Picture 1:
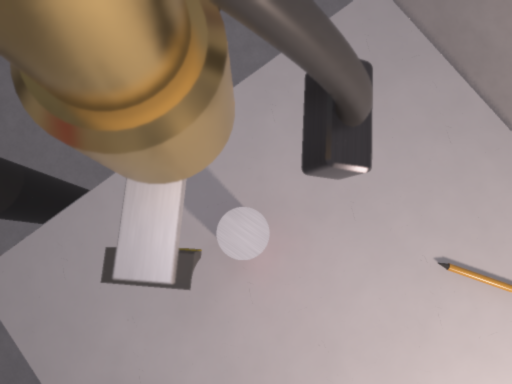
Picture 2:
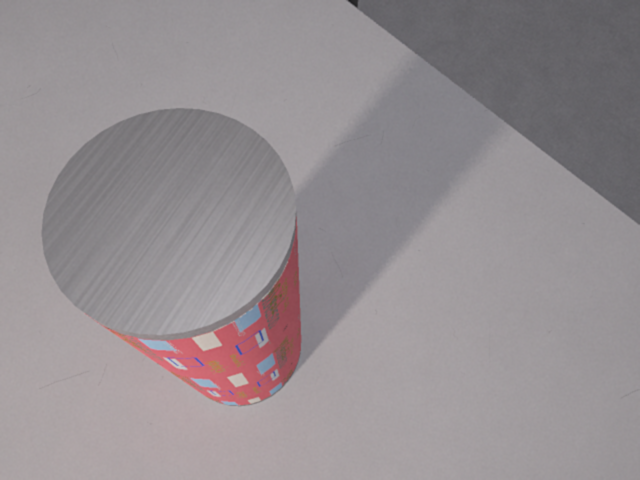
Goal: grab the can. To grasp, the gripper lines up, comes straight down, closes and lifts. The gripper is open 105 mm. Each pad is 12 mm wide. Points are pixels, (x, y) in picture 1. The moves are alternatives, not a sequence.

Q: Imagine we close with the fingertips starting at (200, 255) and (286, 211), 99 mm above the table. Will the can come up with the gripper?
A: Yes.

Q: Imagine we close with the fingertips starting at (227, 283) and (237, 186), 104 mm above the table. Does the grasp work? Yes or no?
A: Yes

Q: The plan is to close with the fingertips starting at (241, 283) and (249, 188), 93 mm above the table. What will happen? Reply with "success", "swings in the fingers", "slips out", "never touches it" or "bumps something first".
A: success

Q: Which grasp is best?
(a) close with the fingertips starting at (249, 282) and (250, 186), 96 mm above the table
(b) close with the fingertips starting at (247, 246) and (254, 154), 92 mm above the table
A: (a)

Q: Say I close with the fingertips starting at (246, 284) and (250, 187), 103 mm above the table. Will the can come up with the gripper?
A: Yes

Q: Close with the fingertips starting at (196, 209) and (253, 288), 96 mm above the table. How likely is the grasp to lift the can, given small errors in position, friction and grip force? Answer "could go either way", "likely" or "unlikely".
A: unlikely

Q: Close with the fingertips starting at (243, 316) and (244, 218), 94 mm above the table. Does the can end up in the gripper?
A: No

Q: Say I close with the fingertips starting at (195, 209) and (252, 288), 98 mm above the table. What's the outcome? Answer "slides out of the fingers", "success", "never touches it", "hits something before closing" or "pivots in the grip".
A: slides out of the fingers

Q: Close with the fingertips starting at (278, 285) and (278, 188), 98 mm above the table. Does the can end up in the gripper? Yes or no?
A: No

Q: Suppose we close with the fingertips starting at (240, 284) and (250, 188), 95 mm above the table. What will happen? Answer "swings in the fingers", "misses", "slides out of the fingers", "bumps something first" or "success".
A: success
